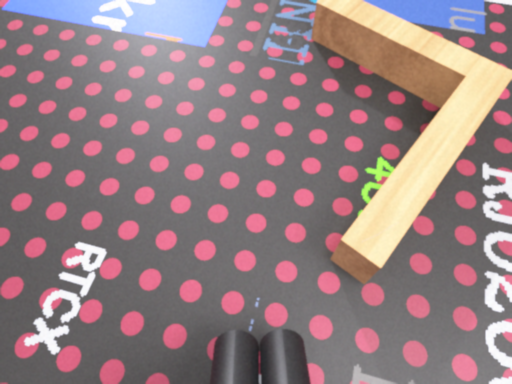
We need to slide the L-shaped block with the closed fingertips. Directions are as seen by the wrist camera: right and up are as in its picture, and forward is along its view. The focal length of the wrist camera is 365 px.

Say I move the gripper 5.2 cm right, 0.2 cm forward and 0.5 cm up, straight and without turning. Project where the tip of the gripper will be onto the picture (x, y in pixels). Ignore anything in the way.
(428, 328)

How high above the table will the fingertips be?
1.2 cm

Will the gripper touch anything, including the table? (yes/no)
no

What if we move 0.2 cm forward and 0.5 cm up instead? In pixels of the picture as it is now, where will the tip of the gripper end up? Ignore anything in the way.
(259, 329)
